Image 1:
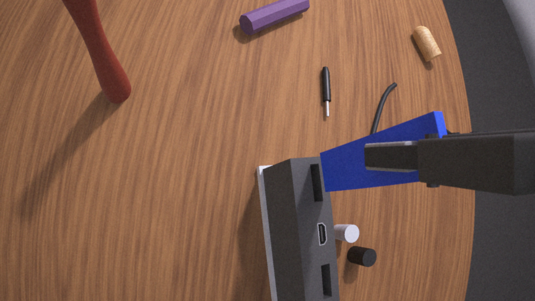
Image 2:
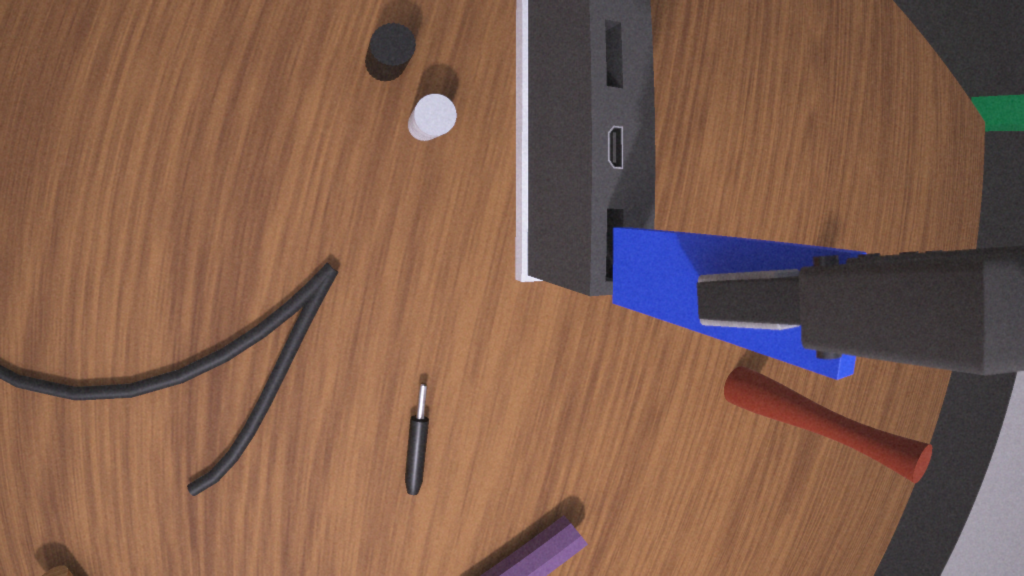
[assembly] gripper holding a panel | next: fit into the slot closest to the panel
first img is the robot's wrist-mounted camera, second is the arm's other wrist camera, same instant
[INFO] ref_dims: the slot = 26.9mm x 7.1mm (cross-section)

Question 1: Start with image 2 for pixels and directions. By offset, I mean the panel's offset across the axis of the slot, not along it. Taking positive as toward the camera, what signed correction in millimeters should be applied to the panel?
-2.1 mm
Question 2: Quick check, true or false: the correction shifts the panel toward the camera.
False
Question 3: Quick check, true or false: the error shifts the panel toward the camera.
True
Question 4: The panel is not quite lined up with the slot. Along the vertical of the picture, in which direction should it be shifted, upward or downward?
Upward
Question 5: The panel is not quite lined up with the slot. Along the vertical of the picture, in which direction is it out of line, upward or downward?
Downward
